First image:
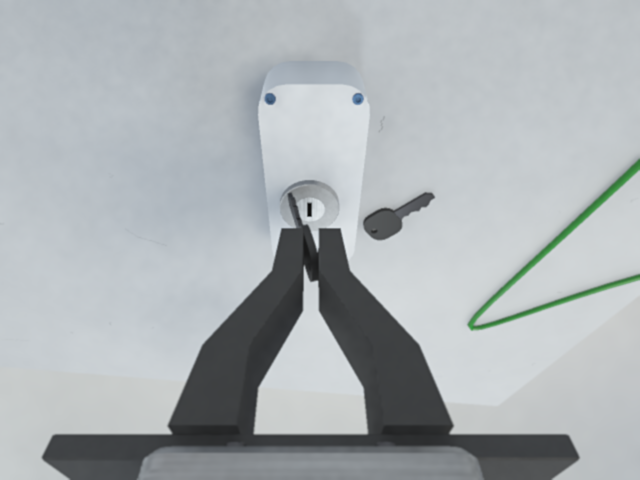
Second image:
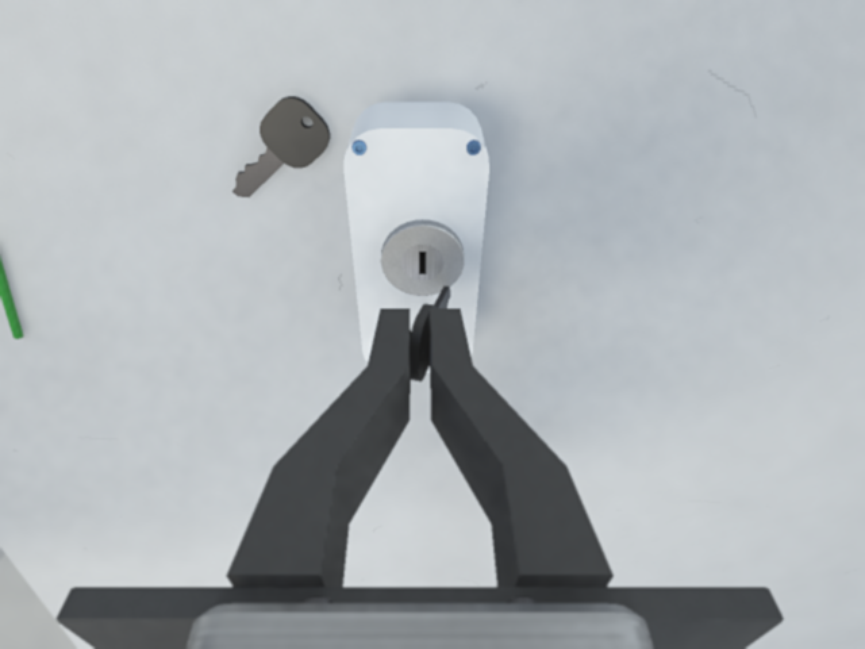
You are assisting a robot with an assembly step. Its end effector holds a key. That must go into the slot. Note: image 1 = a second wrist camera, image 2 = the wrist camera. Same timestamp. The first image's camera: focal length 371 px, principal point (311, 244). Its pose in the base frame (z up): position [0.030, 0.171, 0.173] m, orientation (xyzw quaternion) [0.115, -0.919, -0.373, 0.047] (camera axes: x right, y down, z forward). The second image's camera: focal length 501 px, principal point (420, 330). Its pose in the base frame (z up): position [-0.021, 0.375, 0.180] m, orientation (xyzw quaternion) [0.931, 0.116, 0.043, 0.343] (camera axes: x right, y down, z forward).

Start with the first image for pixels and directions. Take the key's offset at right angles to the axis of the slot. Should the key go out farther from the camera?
Yes

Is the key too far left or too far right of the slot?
left

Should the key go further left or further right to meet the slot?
right

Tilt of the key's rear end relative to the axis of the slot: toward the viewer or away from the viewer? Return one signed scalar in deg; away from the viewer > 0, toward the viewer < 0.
9.0

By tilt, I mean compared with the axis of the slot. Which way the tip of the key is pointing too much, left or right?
It points too much to the left.

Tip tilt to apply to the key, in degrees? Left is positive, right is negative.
-15.7°
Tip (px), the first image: (289, 194)
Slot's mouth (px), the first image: (309, 209)
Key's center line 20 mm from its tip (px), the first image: (300, 227)
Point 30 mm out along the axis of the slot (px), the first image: (309, 253)
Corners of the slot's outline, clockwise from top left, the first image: (306, 202), (312, 202), (312, 217), (307, 217)
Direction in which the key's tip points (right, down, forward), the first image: [-0.26, -0.78, 0.57]
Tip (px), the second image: (447, 293)
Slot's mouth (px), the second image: (422, 262)
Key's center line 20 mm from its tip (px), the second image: (434, 319)
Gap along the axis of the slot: 2.8 mm
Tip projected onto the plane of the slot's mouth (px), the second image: (447, 289)
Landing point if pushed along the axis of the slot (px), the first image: (289, 191)
